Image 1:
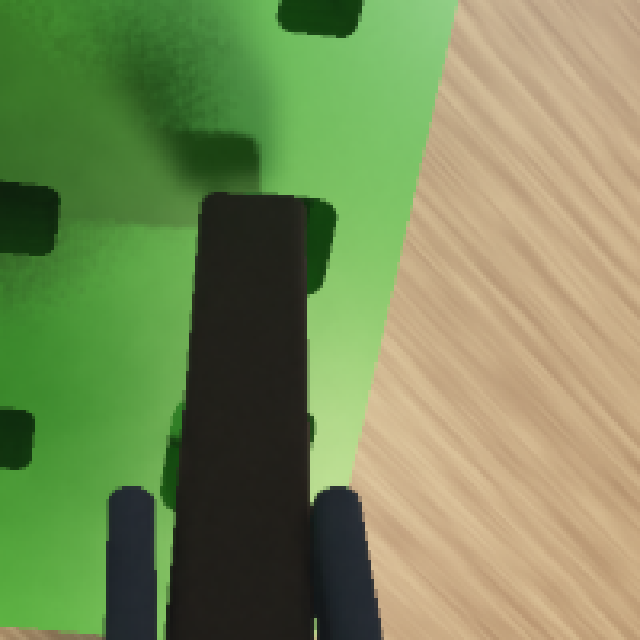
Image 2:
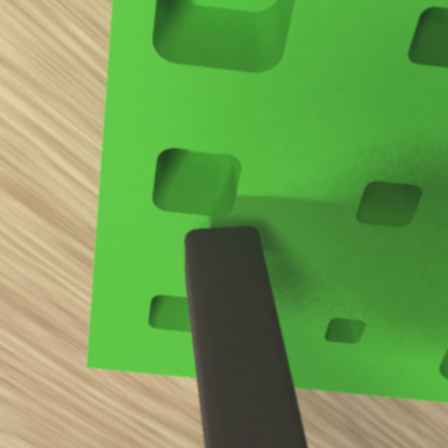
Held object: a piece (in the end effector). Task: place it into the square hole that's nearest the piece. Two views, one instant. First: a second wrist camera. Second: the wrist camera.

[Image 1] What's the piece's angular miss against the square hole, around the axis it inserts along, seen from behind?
7 degrees counterclockwise

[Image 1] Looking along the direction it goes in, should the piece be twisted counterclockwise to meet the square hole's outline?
No.

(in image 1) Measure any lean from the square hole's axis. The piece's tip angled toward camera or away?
toward

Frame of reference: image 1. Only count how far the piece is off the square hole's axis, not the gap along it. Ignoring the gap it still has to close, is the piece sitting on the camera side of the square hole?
Yes

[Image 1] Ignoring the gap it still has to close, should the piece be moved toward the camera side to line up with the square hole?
No

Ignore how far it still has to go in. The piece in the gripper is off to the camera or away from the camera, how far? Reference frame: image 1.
To the camera, 8.1 mm.

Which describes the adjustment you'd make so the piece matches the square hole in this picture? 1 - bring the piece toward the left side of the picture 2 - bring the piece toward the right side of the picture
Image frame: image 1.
2

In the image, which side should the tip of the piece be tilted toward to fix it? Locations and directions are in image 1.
Left

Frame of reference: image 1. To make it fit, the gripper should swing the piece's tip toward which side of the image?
Left

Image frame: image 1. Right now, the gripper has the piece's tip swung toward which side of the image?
Right
